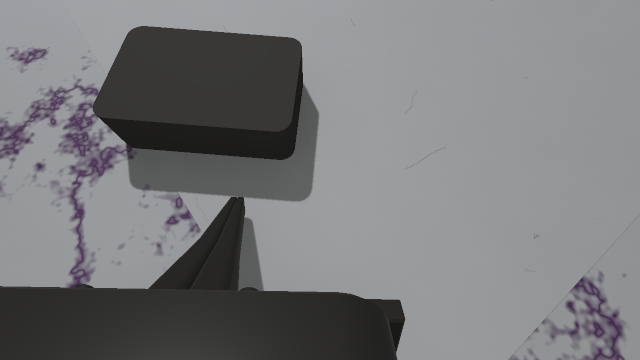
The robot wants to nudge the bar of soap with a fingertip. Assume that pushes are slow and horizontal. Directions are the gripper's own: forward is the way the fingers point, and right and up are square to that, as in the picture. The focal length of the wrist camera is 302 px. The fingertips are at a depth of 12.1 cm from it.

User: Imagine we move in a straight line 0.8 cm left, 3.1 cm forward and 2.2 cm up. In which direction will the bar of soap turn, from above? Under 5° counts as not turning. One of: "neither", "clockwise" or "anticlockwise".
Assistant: anticlockwise
